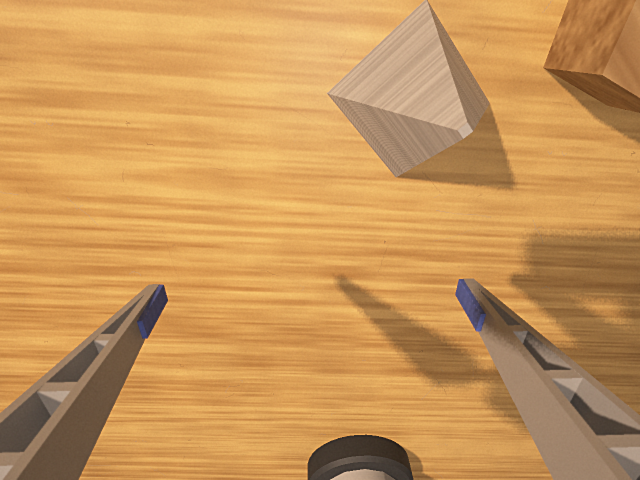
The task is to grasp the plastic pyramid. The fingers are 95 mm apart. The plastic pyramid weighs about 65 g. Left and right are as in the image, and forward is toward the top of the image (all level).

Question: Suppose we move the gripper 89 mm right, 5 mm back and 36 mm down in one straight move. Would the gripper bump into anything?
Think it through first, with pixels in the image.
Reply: Path of the gripper's tip: (312, 289) to (519, 243)
Height above the table: 82 mm to 46 mm
Nothing is in the way.
Answer: No.
